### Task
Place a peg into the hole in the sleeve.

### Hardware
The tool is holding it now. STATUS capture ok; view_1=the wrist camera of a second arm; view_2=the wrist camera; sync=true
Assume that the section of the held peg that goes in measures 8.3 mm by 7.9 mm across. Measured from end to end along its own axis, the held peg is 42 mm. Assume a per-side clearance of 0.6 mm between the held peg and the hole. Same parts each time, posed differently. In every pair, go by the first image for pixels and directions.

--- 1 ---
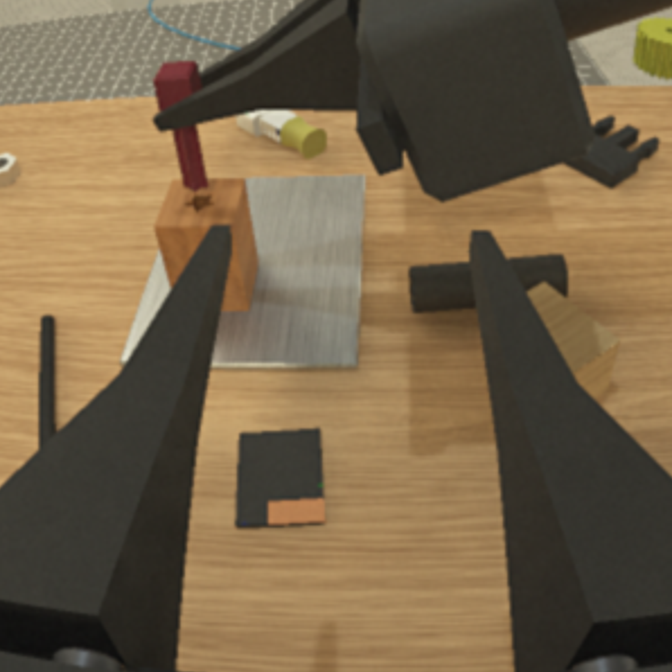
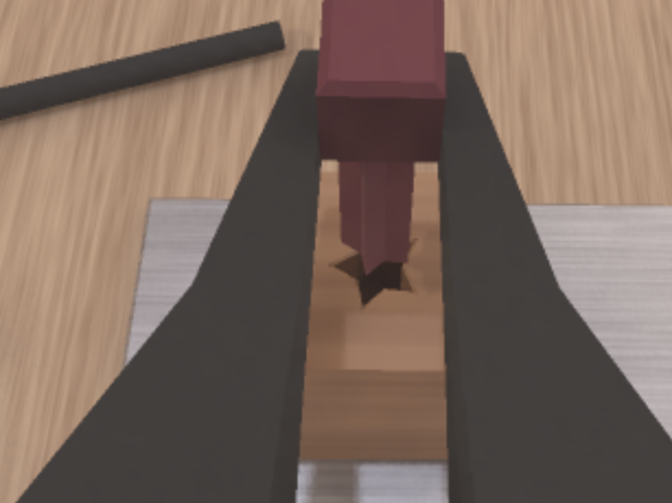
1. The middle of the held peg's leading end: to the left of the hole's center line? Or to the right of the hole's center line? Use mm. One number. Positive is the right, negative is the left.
0.0

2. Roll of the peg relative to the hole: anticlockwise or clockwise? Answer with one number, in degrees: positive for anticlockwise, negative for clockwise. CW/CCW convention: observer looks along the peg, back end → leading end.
0

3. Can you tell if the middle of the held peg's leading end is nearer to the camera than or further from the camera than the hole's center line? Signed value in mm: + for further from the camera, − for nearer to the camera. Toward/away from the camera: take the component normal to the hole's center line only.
0.0

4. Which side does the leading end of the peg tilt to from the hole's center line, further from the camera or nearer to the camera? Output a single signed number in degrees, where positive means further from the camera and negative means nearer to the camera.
0

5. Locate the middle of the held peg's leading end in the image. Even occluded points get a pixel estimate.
[197, 186]

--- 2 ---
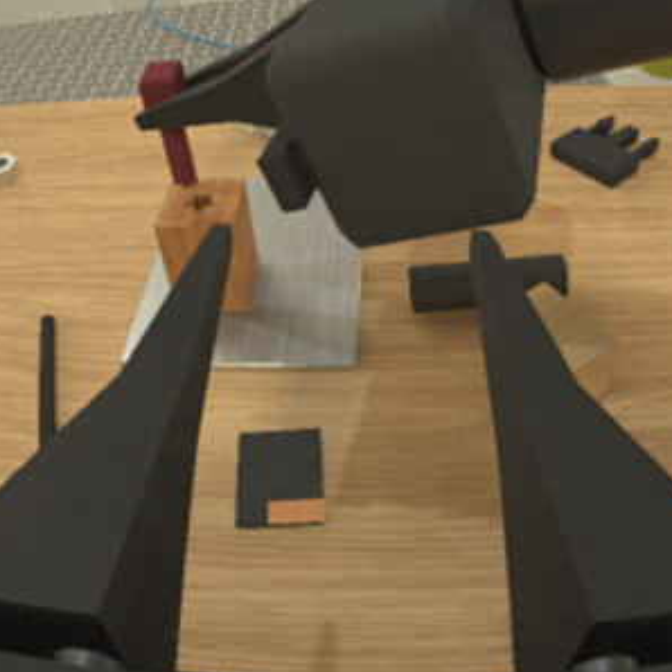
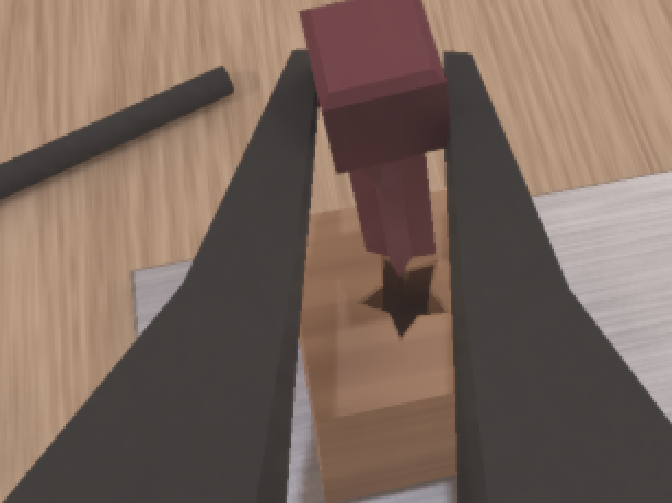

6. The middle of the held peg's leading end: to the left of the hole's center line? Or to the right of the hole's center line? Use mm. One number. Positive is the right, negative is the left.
-2.9

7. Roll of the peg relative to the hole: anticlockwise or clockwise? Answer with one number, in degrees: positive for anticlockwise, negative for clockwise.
1

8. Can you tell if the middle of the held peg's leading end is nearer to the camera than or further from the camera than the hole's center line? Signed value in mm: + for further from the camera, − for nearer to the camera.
1.0

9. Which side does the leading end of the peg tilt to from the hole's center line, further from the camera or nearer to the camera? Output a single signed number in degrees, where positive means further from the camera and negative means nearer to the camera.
5

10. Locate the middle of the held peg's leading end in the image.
[187, 181]

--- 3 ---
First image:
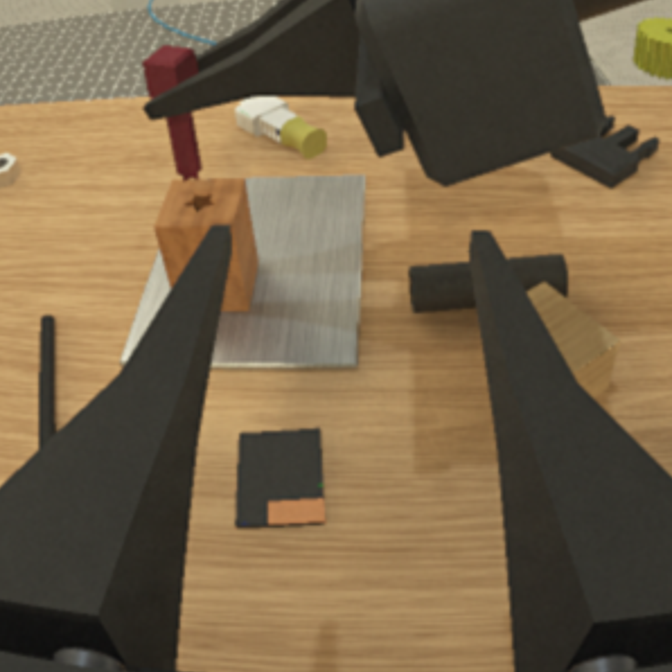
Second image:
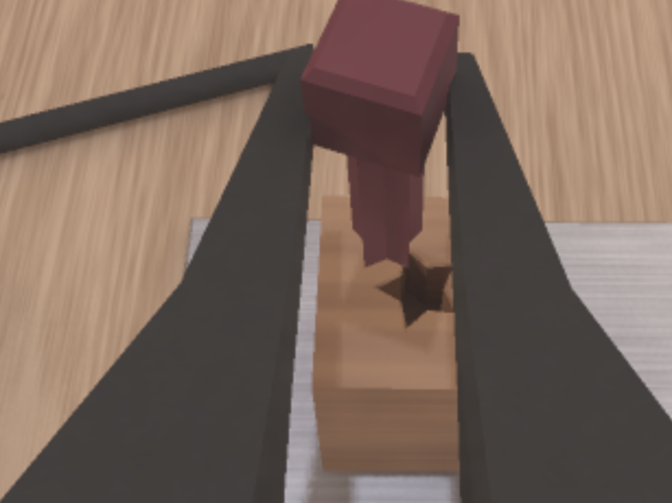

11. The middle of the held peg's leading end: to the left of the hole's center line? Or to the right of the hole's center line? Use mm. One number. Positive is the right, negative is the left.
-1.5

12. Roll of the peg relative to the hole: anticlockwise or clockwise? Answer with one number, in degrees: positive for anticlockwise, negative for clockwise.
-18

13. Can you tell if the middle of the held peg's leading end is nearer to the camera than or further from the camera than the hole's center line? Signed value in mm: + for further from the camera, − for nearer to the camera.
-4.0

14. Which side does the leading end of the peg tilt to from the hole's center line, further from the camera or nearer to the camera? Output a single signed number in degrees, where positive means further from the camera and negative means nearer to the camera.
1

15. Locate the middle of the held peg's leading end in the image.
[190, 174]

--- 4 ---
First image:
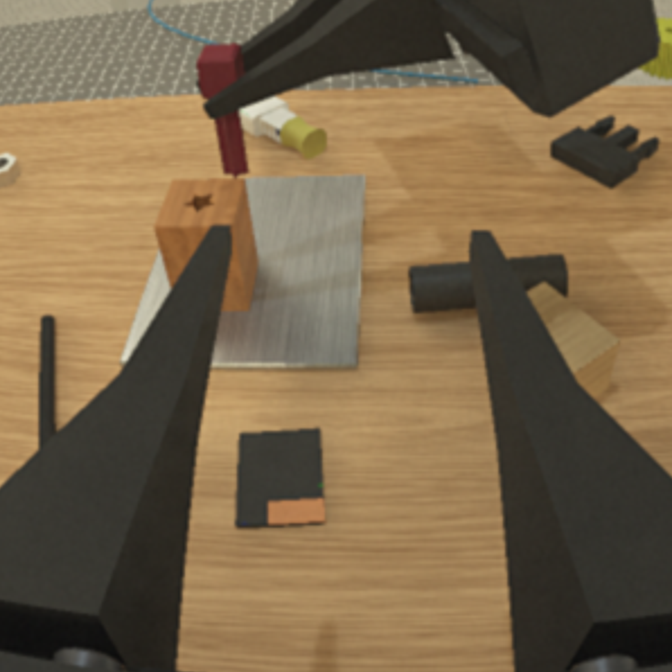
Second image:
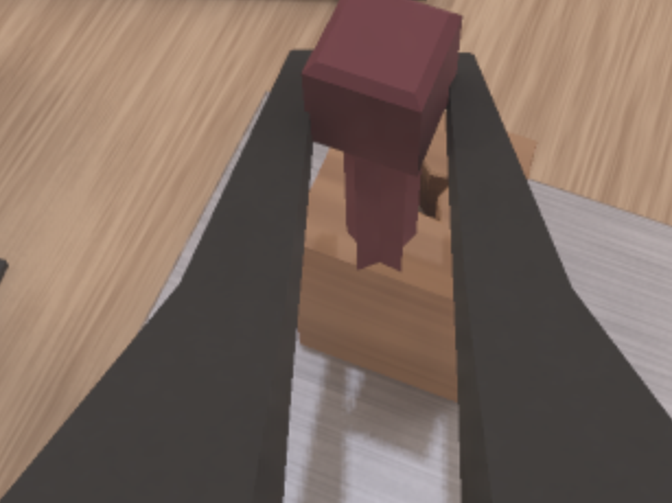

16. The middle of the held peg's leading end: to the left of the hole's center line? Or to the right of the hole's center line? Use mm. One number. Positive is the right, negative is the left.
13.3

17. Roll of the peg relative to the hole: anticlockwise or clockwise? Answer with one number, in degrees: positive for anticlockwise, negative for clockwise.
0

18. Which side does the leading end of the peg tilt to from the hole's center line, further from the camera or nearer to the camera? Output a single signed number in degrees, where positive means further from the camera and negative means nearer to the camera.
0

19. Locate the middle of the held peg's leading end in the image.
[237, 172]

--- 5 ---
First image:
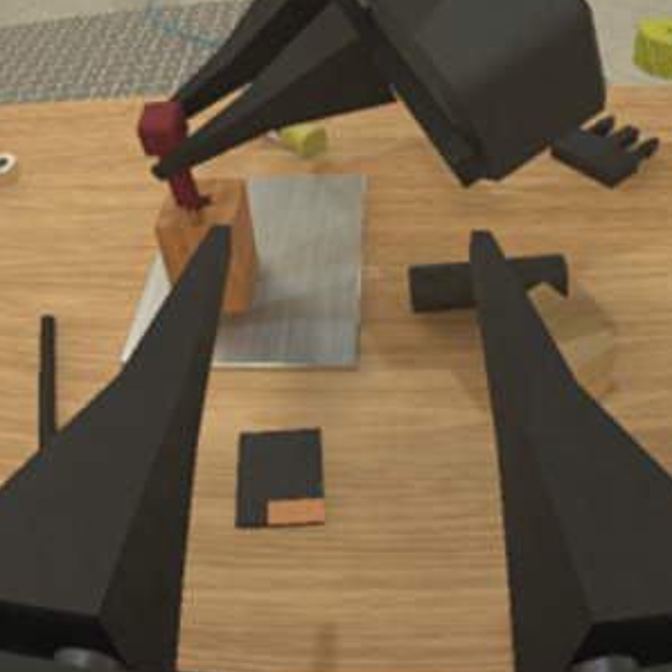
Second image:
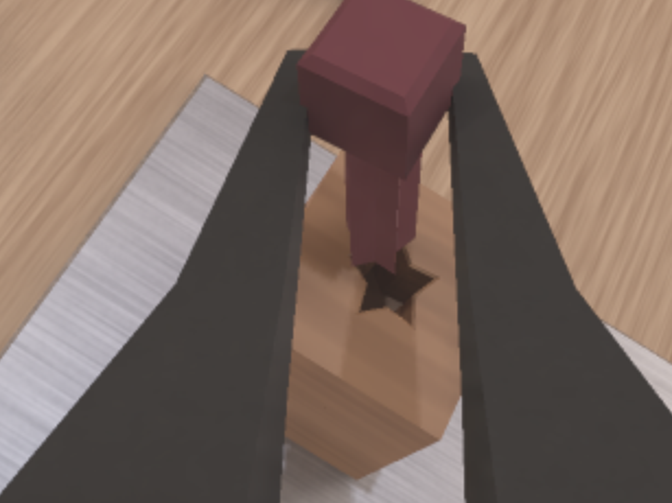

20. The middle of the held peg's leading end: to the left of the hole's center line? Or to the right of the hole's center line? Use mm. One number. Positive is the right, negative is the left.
-3.4

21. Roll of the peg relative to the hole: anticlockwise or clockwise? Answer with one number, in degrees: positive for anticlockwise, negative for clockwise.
-2

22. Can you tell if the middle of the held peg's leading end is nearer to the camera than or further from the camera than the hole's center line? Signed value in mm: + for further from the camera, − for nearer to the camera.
-2.7

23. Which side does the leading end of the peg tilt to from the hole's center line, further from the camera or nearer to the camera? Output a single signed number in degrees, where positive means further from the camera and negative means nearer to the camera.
16

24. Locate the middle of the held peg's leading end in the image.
[190, 204]

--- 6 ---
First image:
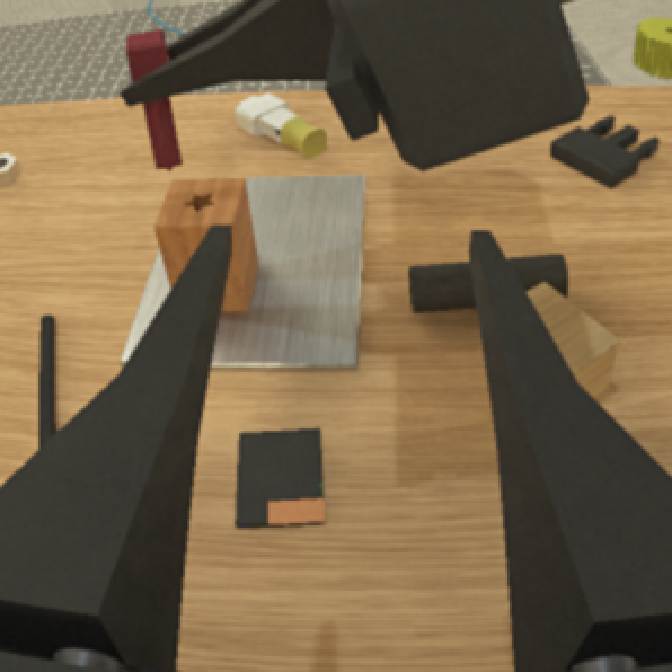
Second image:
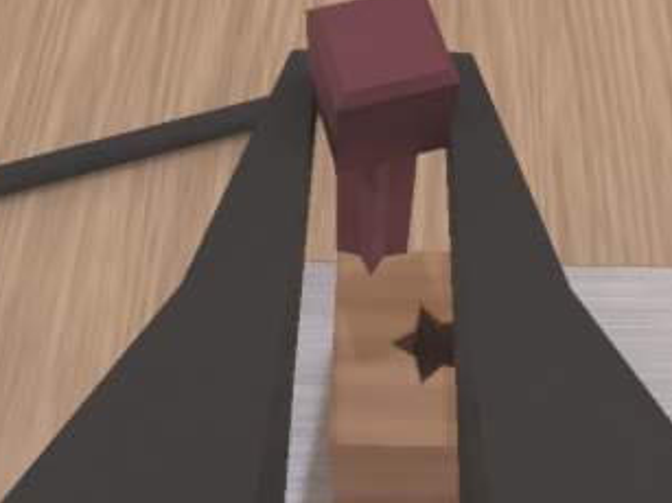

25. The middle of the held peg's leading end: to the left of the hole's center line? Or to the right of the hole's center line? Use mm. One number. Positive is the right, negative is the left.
-7.2

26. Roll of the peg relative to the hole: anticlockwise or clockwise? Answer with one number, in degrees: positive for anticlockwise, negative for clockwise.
17

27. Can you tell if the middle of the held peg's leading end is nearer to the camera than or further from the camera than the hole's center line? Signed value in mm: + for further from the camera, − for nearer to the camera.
-6.2

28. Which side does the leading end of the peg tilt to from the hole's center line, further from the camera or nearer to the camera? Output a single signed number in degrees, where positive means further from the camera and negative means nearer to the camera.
-1

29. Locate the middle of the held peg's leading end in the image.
[169, 165]
